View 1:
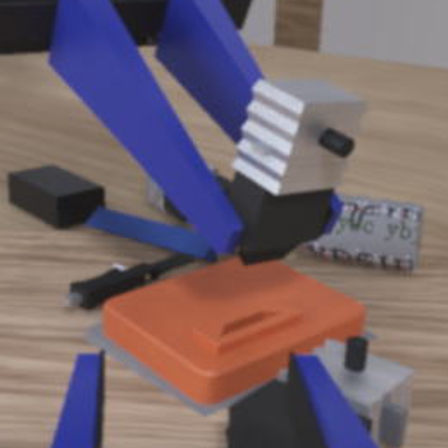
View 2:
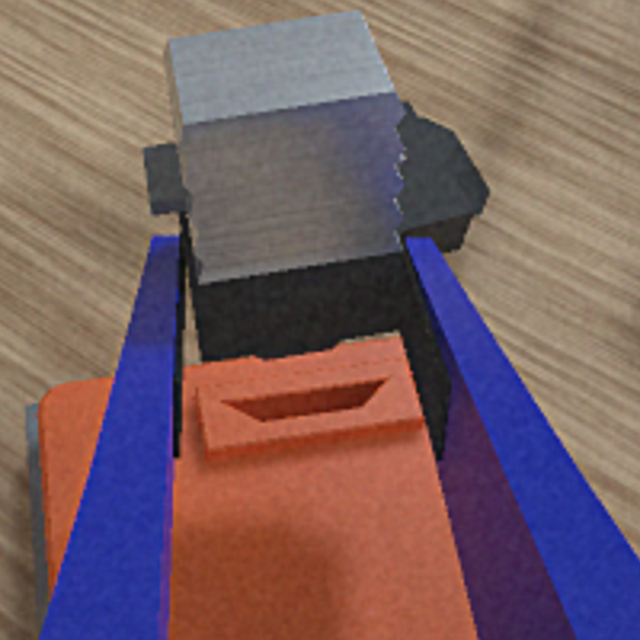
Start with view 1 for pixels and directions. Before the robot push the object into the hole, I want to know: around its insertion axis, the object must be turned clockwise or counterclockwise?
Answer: Counterclockwise

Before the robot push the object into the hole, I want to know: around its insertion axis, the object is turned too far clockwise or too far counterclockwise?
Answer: Too far clockwise

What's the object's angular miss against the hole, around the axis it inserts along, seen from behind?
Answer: 2 degrees clockwise

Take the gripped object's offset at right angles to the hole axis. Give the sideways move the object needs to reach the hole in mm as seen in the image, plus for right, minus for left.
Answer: -1.5 mm

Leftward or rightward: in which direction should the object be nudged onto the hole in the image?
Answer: Leftward

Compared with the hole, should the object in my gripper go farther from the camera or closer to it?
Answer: It should go closer to the camera.

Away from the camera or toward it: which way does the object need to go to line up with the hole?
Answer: toward

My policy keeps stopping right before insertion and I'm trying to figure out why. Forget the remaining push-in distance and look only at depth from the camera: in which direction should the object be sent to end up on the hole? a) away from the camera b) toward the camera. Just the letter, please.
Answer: b

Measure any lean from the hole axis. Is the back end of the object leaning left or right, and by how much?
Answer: Right, 9°

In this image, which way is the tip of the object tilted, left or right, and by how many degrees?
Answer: Left, 9 degrees
